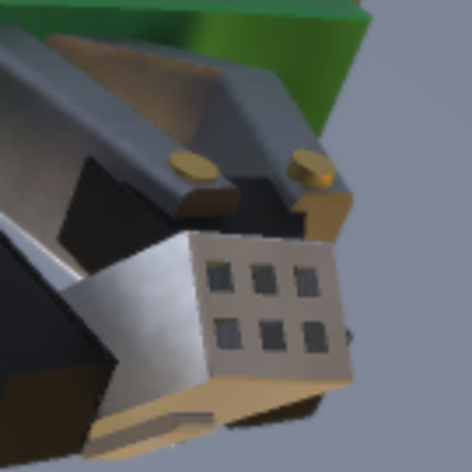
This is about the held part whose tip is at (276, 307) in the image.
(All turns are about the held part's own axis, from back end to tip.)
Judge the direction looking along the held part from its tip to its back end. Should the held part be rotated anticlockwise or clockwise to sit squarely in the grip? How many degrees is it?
Anticlockwise, 7 degrees
